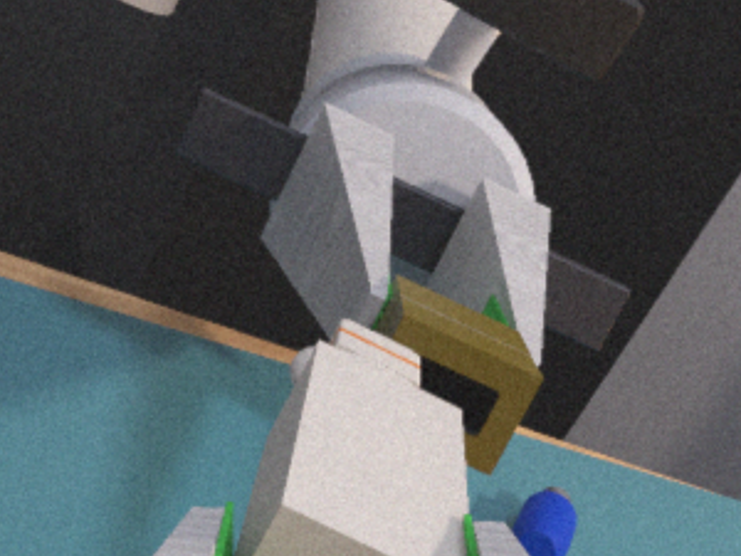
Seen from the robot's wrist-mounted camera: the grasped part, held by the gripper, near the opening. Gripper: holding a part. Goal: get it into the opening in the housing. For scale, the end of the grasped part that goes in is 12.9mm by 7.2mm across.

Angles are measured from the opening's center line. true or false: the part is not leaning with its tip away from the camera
true
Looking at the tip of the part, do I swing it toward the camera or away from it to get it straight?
Away
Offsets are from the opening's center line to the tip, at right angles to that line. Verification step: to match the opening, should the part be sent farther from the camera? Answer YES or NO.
YES
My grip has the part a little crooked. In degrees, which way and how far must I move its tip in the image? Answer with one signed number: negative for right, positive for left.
5°
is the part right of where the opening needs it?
no
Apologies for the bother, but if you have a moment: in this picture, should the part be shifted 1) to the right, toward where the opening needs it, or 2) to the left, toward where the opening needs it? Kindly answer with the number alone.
1
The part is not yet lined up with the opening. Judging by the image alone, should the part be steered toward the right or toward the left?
Toward the right
